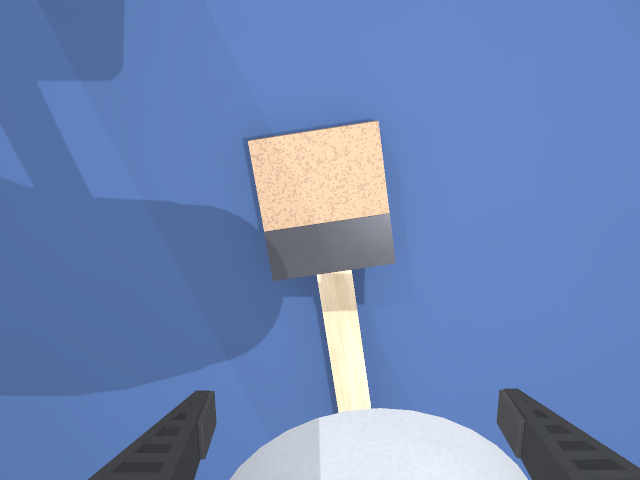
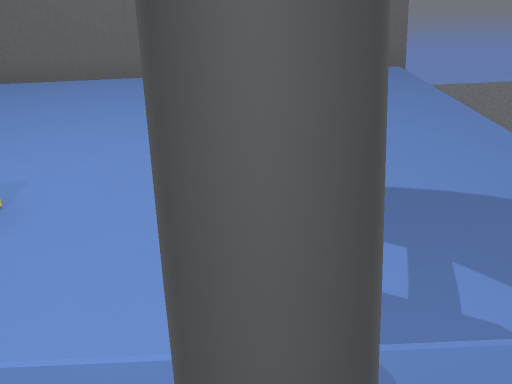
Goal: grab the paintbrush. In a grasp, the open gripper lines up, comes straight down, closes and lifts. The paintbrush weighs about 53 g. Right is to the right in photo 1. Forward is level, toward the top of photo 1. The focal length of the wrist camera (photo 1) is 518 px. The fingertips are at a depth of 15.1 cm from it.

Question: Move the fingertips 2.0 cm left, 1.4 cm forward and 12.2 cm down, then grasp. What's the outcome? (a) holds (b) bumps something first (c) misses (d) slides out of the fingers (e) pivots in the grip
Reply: b

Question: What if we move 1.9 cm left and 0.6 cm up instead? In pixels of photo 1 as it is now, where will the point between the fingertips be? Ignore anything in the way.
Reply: (290, 418)

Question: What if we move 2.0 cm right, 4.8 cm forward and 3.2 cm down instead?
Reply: (412, 221)

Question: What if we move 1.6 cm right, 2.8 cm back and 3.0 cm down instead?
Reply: (395, 429)

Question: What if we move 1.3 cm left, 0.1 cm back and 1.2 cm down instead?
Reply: (312, 387)
